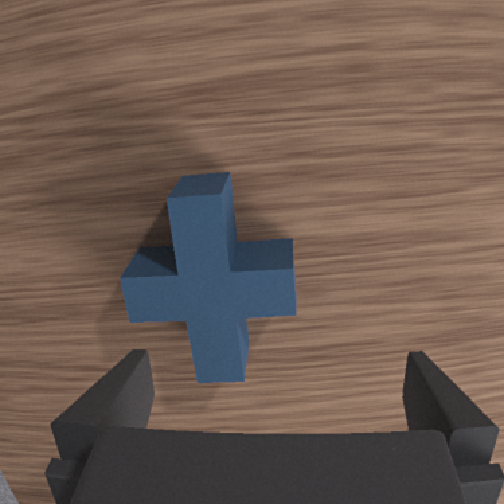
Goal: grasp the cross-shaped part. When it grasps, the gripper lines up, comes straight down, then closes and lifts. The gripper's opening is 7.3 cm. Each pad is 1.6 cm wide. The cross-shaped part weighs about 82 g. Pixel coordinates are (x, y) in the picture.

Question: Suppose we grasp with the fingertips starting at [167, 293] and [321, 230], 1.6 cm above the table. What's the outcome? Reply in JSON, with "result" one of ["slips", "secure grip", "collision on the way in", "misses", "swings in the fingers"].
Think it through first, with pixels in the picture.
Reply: Way in: a finger hits the cross-shaped part at [151, 298].
Answer: {"result": "collision on the way in"}
